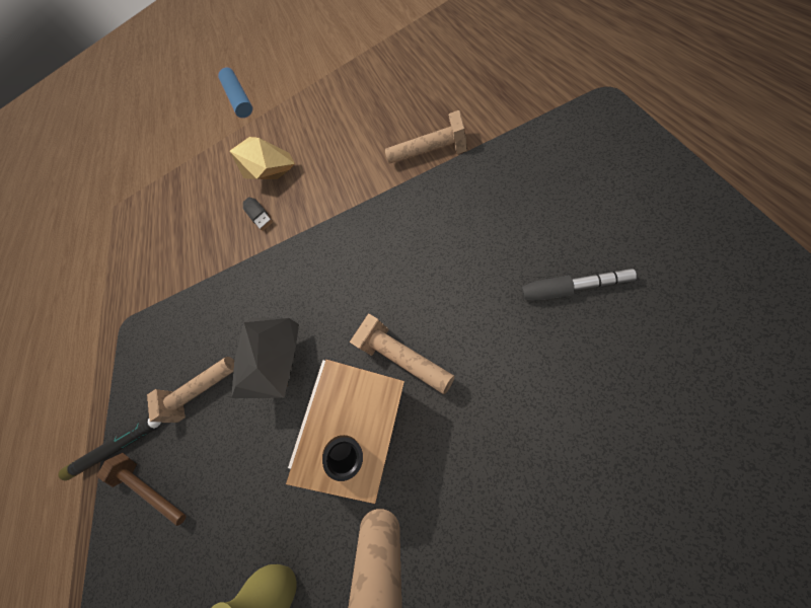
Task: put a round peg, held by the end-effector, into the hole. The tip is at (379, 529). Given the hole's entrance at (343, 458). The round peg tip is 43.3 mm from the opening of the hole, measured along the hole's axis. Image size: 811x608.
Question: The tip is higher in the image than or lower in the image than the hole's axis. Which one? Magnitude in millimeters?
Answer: 9 mm lower
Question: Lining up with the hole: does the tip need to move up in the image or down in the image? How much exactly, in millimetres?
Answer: 9 mm up
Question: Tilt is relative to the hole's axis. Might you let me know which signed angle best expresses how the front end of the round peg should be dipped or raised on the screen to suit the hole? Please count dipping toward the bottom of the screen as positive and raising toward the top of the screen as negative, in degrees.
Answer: +14°
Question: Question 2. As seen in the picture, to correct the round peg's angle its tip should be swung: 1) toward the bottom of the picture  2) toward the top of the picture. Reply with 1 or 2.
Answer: 1
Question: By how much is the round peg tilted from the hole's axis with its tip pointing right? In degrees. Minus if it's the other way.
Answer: 12
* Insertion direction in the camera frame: [-0.23, 0.26, 0.94]
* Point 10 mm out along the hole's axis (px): (344, 464)
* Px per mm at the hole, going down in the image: 2.7
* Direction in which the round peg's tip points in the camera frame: [-0.01, 0.02, 1.00]
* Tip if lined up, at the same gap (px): (354, 493)
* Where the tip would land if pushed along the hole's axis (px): (360, 483)
